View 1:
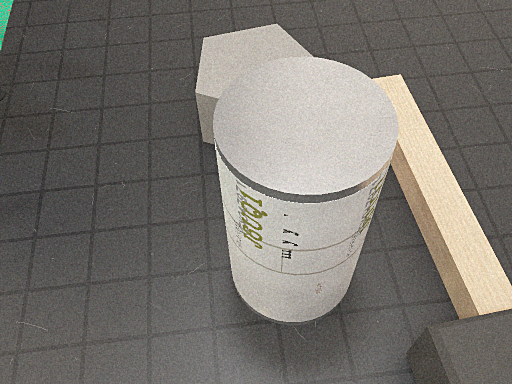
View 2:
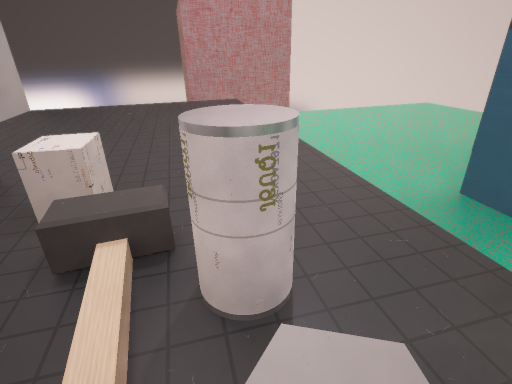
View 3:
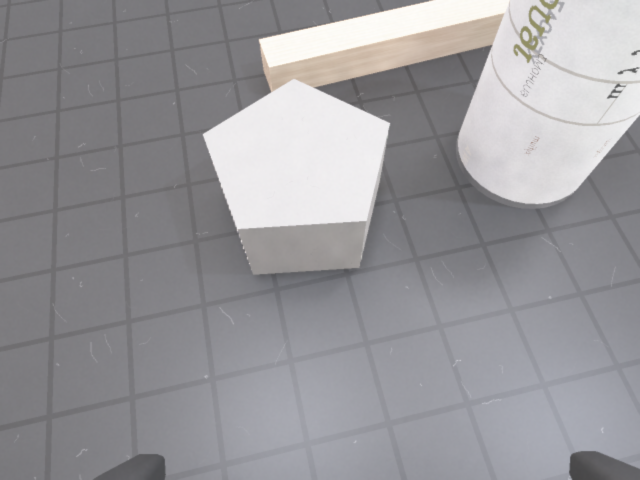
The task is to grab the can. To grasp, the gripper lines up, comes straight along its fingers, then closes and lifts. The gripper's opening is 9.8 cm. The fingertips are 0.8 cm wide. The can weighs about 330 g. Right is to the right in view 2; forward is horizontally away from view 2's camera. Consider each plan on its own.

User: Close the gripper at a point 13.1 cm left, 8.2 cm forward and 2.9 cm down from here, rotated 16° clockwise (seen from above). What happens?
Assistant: It slips out as the fingers close.

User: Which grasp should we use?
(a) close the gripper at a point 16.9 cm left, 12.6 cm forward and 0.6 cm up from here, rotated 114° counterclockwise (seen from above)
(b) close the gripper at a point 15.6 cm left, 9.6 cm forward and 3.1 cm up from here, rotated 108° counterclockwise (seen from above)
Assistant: (b)

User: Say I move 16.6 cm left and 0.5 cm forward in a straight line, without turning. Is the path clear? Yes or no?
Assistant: No
